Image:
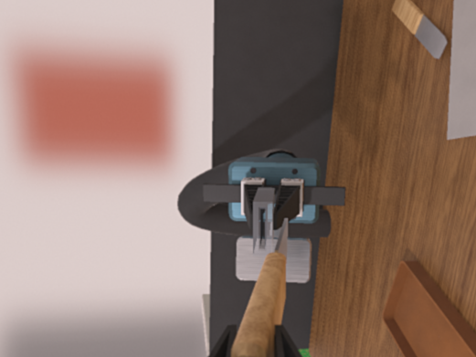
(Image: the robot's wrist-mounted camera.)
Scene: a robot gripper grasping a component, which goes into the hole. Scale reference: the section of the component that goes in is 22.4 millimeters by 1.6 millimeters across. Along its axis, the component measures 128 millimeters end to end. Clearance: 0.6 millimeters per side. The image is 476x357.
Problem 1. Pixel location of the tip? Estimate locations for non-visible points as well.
[286, 234]
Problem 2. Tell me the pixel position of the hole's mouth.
[262, 229]
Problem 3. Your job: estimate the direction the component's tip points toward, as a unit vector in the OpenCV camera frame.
[0.12, -0.24, 0.96]
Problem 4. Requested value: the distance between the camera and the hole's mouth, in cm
22.4 cm
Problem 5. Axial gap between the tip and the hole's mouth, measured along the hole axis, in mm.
7.2 mm
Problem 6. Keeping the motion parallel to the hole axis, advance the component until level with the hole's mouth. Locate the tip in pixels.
[286, 231]
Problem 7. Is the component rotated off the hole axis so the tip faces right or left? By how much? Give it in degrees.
4 degrees right
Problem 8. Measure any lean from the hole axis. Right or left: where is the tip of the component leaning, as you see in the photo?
right
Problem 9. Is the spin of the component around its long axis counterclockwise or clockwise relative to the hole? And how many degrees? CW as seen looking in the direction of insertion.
0 degrees
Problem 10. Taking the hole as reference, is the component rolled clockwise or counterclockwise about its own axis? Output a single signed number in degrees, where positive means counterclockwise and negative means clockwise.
0
